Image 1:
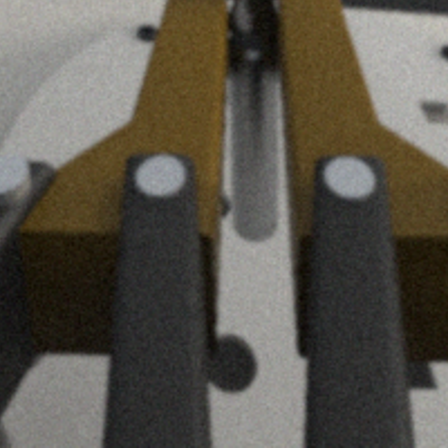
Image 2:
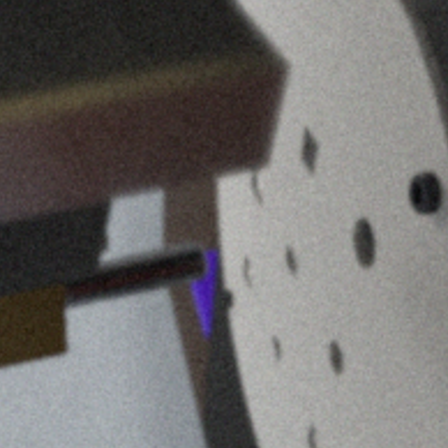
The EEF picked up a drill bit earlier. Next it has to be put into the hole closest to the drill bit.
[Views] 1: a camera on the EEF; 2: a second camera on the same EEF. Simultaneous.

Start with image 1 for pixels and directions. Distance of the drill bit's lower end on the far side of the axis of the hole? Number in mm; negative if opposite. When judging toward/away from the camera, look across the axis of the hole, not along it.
-0.7

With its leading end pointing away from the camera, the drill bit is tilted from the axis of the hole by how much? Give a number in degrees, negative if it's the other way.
4

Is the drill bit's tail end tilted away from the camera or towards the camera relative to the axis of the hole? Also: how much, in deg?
4 degrees towards

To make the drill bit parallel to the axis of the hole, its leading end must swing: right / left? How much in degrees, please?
9 degrees left

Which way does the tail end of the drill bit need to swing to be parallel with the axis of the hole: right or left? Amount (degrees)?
9 degrees right
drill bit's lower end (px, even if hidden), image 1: (255, 224)
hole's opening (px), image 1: (229, 362)
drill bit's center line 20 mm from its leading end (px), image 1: (253, 124)
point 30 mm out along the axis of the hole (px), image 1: (255, 226)
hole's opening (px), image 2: (364, 243)
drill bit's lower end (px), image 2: (201, 259)
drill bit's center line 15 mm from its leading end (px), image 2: (127, 275)
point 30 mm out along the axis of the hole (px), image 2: (207, 260)
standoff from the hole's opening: 31.1 mm
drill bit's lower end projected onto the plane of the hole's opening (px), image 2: (365, 241)
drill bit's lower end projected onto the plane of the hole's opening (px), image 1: (228, 366)
